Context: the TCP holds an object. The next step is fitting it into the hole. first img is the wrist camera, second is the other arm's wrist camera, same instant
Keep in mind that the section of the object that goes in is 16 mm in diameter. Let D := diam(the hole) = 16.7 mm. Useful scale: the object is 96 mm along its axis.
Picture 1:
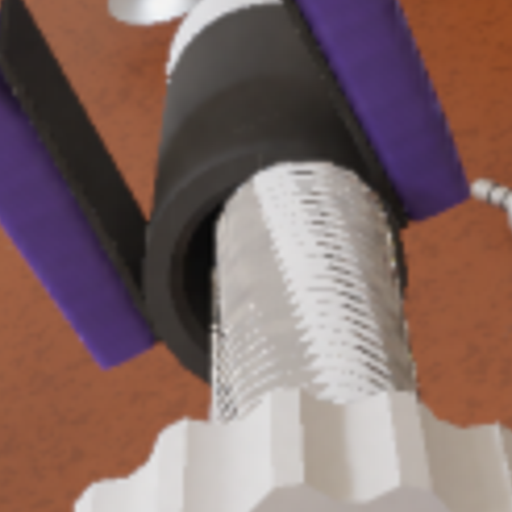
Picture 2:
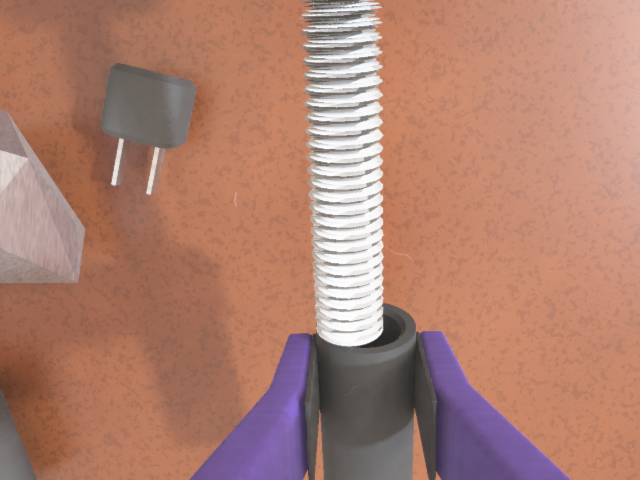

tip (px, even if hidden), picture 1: (303, 242)
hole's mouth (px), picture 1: (275, 278)
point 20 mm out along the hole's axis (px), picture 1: (276, 357)
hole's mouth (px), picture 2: (365, 325)
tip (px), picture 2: (349, 329)
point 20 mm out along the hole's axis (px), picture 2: (364, 248)
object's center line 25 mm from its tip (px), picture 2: (346, 230)
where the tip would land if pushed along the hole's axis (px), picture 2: (349, 330)
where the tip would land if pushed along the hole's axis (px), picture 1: (303, 241)
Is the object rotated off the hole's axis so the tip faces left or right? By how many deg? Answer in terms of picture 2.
right, 0.1°
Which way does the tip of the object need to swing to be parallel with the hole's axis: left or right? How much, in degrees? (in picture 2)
left, 0.1°
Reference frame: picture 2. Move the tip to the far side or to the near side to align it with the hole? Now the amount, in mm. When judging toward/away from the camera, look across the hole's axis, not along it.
far side, 2.0 mm
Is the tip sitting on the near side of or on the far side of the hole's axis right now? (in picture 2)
near side
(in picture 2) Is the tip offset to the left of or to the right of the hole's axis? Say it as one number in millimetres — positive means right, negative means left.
-3.8
